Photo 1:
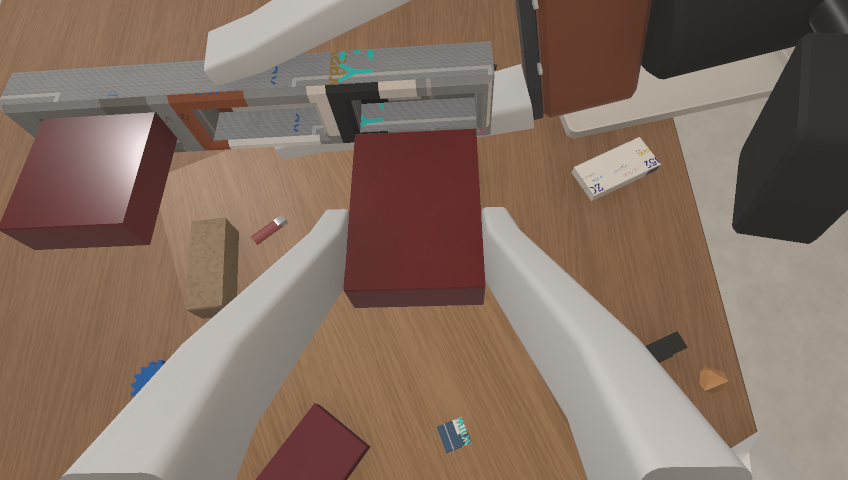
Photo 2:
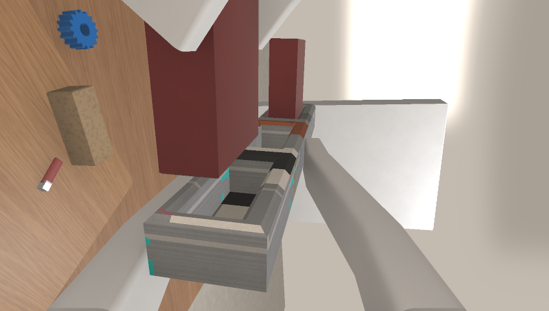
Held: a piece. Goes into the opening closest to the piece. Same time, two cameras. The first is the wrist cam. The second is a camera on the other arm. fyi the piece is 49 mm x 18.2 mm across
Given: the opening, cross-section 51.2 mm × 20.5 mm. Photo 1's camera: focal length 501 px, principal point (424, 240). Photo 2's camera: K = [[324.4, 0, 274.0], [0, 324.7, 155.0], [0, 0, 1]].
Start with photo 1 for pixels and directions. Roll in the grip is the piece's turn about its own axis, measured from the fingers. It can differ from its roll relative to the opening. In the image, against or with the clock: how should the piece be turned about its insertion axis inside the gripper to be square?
with the clock

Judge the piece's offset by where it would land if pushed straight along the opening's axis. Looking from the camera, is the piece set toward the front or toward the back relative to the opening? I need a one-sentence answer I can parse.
It is set toward the back.

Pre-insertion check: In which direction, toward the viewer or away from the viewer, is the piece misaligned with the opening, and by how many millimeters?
Away from the viewer, 6 mm

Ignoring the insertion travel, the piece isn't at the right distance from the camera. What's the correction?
Bring it closer to the camera.
